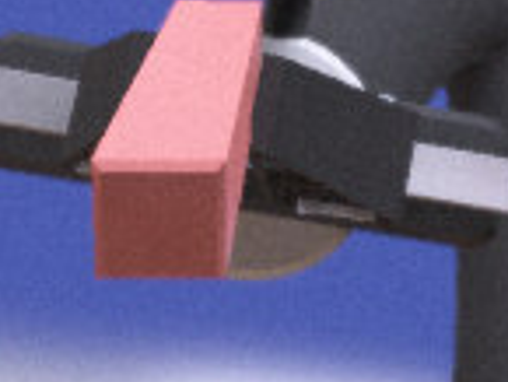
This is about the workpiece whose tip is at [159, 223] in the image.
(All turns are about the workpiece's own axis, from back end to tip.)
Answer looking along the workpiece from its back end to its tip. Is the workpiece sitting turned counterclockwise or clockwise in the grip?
clockwise
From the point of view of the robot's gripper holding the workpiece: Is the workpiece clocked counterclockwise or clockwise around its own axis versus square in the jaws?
clockwise
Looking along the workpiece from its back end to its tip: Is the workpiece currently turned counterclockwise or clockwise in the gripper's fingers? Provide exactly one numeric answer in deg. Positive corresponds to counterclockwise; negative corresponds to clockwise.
-9
